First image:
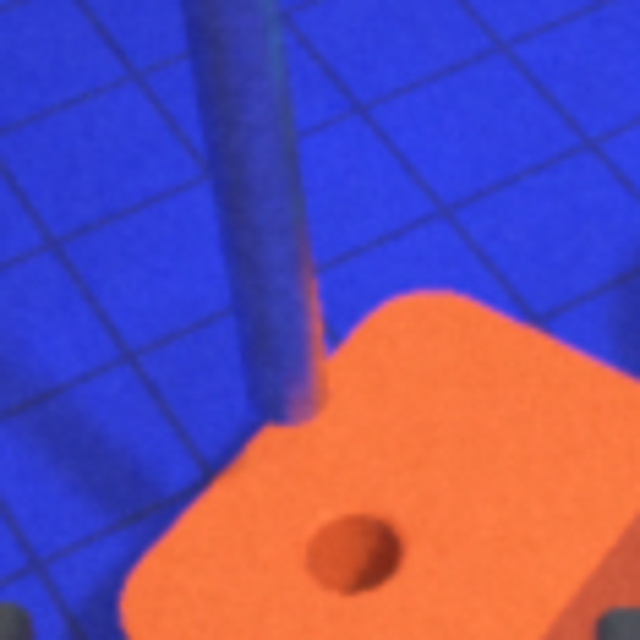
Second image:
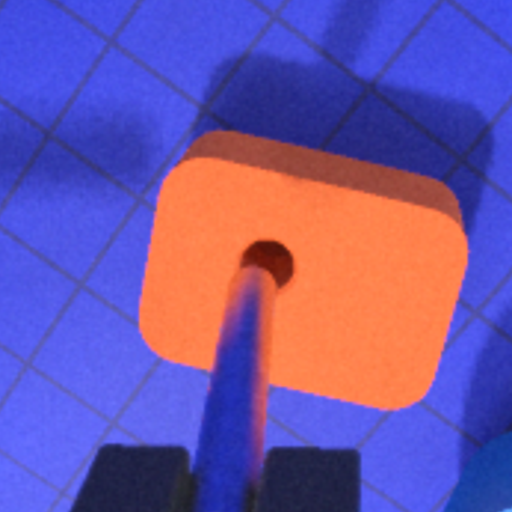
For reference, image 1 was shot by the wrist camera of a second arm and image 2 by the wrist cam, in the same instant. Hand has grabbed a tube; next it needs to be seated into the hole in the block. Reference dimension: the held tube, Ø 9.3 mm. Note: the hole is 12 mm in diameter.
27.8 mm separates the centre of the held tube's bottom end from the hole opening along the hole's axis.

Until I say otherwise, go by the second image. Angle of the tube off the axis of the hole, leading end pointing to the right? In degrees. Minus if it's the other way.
-3
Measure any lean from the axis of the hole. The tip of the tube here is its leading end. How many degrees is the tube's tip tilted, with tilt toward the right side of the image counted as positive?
-3°
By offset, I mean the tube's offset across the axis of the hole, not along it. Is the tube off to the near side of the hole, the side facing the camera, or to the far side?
near
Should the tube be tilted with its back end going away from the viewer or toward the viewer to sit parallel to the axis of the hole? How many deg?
away, 1°
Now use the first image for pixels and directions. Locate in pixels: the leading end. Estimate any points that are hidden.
(289, 396)
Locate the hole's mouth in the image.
(352, 548)
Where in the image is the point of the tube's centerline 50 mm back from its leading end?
(236, 44)
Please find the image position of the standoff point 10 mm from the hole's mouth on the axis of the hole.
(344, 501)
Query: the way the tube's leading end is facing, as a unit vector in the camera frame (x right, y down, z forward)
[-0.02, 0.63, 0.78]
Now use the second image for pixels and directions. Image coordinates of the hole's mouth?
(267, 266)
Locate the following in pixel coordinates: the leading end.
(252, 289)
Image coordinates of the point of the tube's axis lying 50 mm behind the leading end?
(236, 404)
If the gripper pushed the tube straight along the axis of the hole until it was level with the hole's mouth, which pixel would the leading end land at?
(267, 245)
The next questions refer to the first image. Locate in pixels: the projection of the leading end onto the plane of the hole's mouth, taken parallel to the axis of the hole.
(316, 536)
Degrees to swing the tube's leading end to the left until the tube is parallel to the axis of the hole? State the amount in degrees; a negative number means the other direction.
-2
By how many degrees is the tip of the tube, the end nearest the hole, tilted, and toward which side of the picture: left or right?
2° to the left
